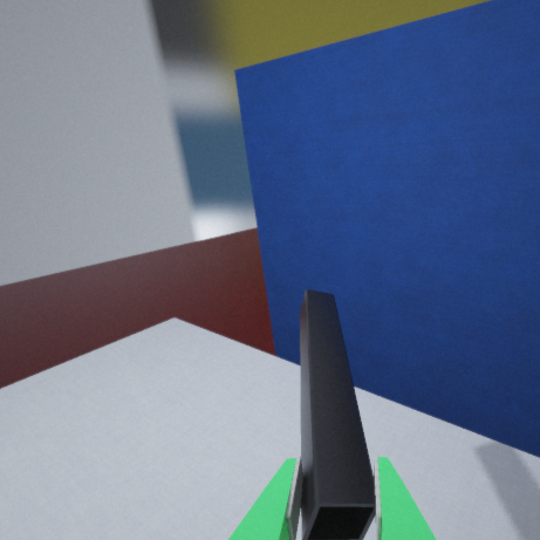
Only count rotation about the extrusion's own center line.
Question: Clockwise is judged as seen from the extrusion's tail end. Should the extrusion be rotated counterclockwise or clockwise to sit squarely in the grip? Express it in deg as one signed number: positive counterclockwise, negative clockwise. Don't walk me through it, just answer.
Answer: 18
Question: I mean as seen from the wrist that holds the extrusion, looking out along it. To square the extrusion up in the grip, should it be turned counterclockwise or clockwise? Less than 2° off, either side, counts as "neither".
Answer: counterclockwise
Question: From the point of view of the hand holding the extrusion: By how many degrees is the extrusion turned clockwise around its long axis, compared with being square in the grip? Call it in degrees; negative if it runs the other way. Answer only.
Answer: 18
